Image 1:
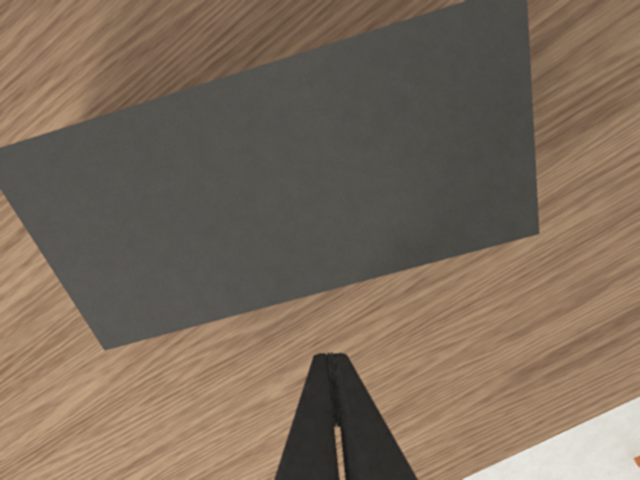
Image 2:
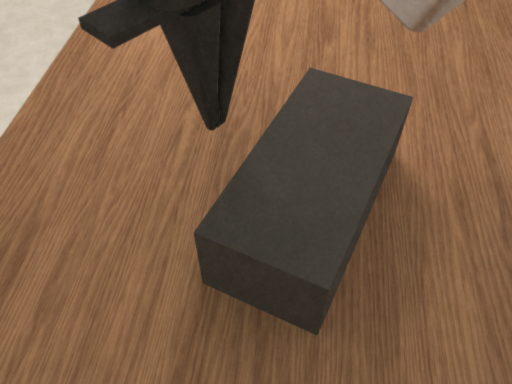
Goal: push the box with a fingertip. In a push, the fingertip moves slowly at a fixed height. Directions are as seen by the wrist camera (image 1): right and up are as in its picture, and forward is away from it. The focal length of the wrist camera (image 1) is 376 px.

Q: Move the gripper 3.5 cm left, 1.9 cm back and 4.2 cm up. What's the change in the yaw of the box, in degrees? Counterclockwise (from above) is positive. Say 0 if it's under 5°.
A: -16

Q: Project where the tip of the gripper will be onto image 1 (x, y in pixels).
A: (231, 254)

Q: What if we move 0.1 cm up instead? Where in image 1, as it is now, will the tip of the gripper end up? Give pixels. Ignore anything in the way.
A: (330, 354)

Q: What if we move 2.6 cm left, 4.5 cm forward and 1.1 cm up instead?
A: (277, 308)

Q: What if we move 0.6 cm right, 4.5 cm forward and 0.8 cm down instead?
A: (340, 345)

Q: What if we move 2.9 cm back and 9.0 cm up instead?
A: (332, 106)
